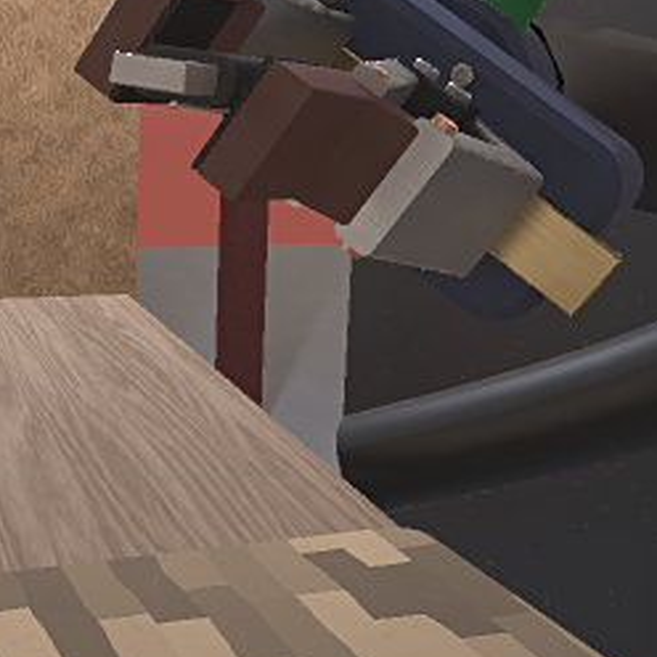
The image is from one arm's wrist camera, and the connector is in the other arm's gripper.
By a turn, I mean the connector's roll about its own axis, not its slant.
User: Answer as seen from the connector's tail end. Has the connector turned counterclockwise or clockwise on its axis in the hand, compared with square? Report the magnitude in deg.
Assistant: clockwise, 28°
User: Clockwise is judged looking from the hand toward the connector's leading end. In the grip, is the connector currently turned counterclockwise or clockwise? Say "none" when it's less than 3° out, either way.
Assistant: clockwise
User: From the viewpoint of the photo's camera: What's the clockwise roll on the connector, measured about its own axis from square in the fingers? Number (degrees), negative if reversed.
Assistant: -28
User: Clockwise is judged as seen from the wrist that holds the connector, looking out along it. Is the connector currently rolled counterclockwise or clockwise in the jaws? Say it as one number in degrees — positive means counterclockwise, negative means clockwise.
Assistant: -28
